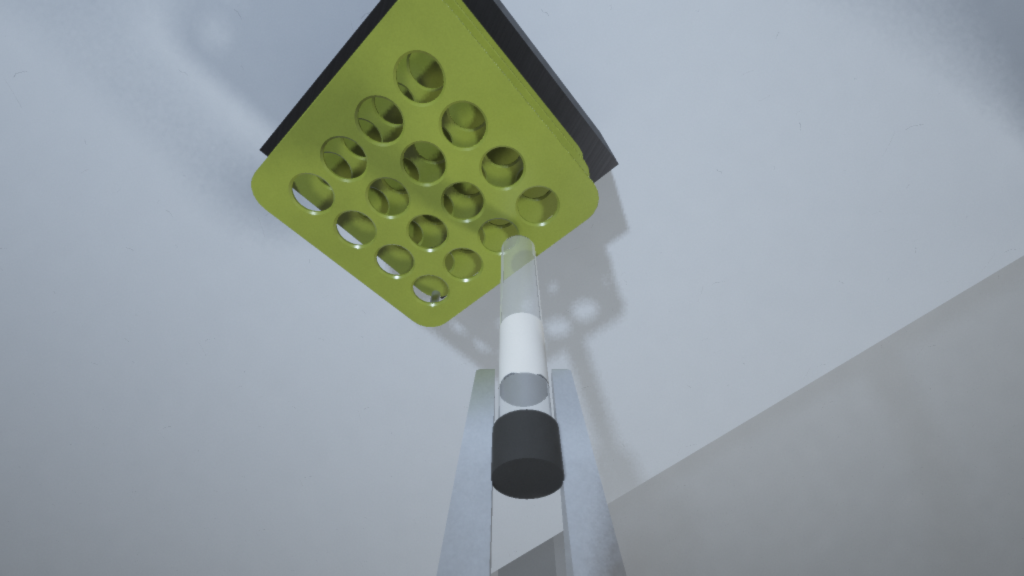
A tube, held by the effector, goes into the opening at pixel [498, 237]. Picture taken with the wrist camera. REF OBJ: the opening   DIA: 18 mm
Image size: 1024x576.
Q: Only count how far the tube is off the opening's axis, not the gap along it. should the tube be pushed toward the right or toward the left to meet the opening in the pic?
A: toward the left

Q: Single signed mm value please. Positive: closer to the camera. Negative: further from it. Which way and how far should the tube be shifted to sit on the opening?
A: 1.2

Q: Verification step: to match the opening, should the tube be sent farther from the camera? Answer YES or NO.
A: NO

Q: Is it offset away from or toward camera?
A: Away
